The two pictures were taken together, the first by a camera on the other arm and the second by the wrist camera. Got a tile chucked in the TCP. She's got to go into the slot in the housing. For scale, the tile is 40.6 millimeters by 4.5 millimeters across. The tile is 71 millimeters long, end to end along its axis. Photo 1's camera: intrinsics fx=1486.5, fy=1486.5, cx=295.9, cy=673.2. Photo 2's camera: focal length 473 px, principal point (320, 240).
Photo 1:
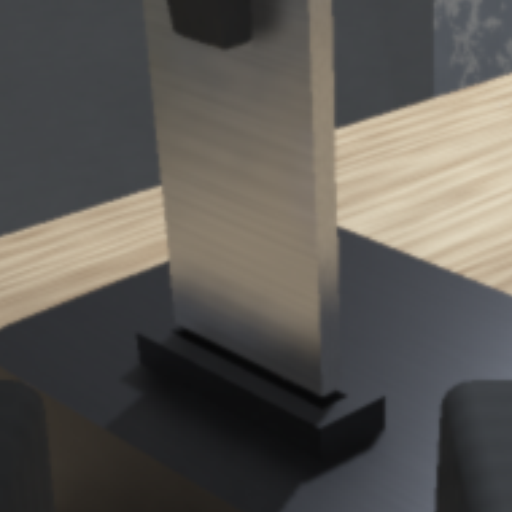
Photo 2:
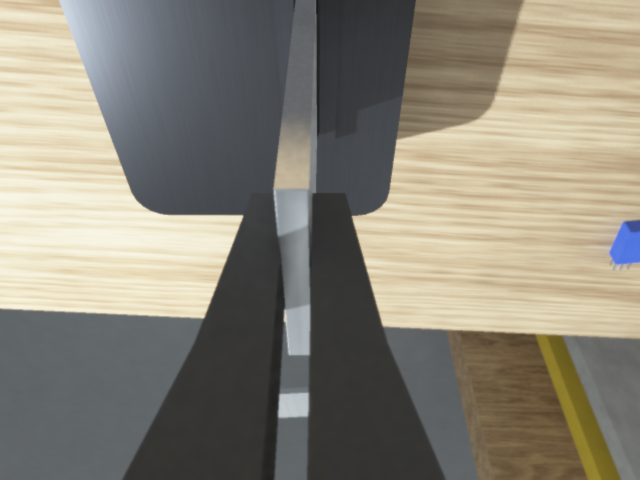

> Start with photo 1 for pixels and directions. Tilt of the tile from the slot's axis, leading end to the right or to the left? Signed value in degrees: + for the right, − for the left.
-0.2
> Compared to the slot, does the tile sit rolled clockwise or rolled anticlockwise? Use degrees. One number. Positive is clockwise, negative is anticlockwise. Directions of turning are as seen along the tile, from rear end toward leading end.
0.0
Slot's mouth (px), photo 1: (255, 362)
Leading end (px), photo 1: (254, 354)
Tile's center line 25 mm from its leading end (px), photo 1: (246, 220)
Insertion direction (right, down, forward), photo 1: [0.04, 0.77, 0.64]
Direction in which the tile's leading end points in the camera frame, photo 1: [0.04, 0.77, 0.63]
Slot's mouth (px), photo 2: (308, 70)
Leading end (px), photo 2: (308, 73)
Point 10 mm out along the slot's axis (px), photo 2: (307, 89)
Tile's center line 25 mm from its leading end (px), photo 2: (305, 126)
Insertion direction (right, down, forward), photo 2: [0.00, -0.72, 0.69]
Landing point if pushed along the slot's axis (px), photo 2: (308, 70)
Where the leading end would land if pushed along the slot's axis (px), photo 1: (255, 362)
